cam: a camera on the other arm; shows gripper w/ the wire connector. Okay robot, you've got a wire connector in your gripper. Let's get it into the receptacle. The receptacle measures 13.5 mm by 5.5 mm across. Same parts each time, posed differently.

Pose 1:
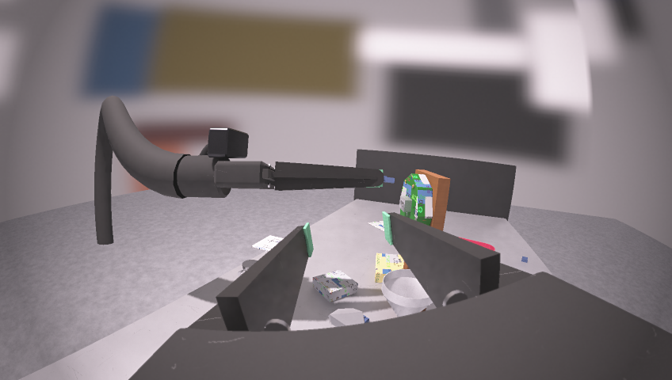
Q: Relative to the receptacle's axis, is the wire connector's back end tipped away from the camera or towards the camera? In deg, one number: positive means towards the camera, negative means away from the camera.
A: -9
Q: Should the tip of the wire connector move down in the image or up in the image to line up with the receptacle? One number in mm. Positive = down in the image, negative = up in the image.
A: 25.5
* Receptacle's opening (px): (401, 203)

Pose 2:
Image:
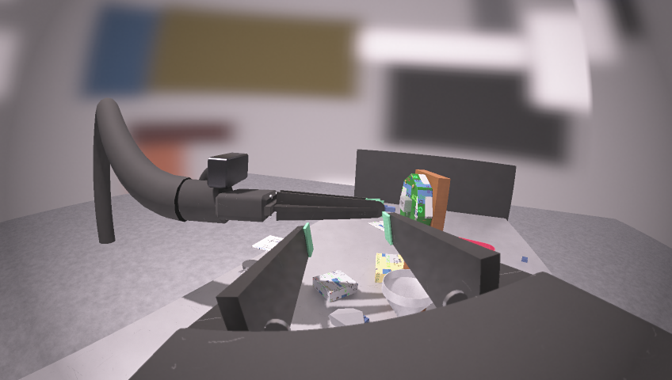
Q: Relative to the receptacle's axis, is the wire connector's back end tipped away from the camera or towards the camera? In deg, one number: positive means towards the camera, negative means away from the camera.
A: -8
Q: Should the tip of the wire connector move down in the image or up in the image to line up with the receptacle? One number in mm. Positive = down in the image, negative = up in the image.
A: -7.0
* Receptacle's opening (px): (401, 203)

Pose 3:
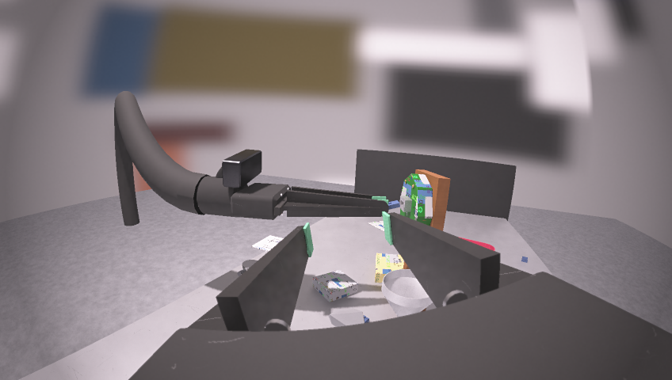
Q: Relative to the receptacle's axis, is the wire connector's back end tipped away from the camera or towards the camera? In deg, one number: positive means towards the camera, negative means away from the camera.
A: -4
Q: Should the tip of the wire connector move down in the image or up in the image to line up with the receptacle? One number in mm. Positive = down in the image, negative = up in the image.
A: 0.0
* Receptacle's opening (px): (401, 203)

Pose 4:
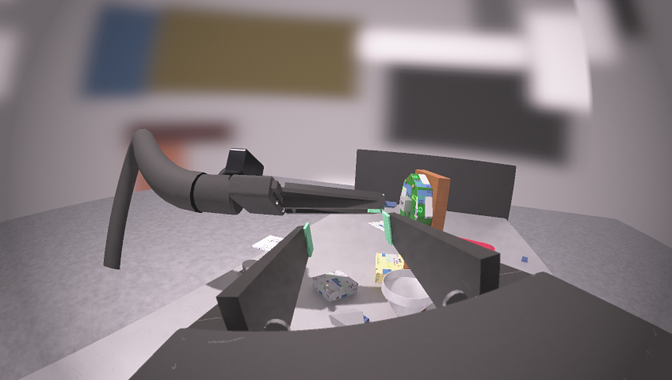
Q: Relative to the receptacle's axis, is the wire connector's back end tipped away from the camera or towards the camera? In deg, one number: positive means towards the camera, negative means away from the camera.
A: -1
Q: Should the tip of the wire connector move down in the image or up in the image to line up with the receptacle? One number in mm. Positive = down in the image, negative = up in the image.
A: -2.3
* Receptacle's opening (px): (401, 203)

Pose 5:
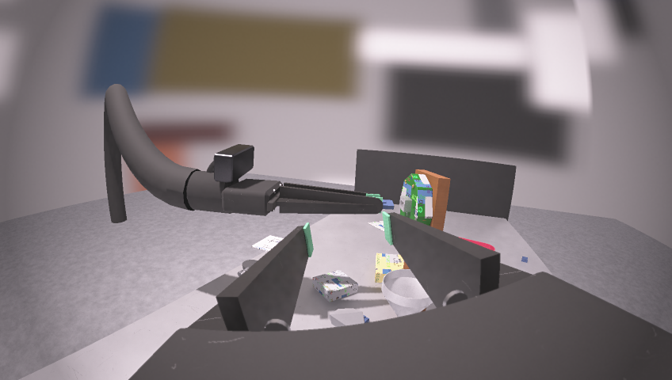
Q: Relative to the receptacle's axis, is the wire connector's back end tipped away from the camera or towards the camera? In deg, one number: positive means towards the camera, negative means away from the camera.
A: 3
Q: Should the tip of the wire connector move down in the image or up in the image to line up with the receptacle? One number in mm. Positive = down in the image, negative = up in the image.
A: -2.0
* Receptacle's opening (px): (401, 203)

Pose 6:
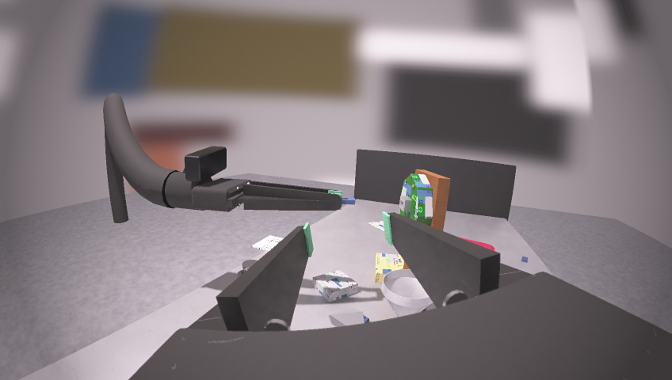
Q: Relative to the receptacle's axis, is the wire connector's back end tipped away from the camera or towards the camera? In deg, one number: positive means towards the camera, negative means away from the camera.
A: 0
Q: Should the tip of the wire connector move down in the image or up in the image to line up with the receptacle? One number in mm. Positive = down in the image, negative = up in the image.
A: 0.0
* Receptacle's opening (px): (401, 203)

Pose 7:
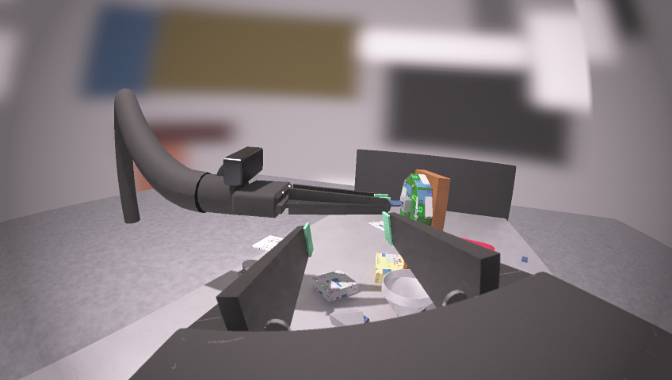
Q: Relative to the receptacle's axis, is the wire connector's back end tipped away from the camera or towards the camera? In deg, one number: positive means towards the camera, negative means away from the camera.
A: -1
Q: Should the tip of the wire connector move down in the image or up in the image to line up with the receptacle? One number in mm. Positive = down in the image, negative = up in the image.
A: 0.0
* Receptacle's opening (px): (401, 203)

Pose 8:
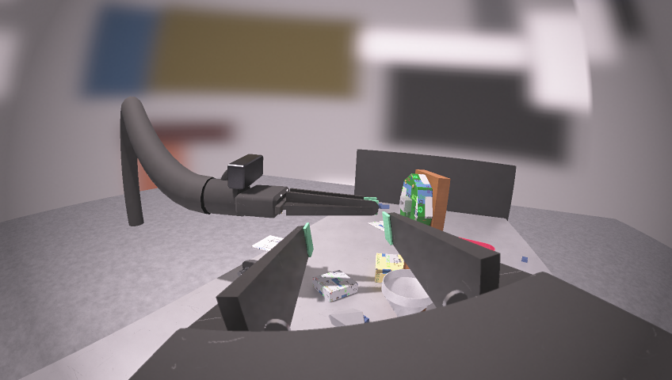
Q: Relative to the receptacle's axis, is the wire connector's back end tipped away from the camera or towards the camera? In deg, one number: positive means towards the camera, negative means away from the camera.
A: 0
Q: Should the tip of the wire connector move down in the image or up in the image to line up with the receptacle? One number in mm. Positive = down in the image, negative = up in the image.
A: -4.9
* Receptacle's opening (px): (401, 203)
